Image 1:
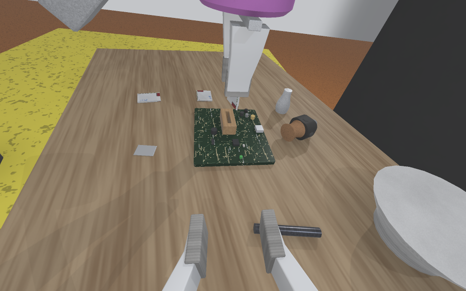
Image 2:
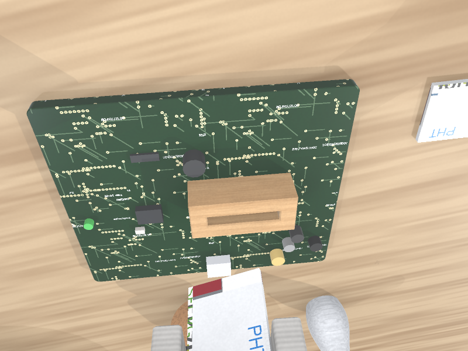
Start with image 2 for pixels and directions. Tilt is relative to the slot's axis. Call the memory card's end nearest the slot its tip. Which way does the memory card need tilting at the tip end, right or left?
Left
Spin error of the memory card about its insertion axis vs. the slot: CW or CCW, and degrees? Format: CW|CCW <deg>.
CCW 19
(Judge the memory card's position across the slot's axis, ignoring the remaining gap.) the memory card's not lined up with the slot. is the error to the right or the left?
to the left
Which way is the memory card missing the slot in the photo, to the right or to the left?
It's missing it to the left.
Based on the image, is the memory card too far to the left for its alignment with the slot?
Yes
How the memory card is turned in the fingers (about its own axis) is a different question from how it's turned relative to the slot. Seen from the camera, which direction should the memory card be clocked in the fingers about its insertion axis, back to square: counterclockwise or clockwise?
clockwise
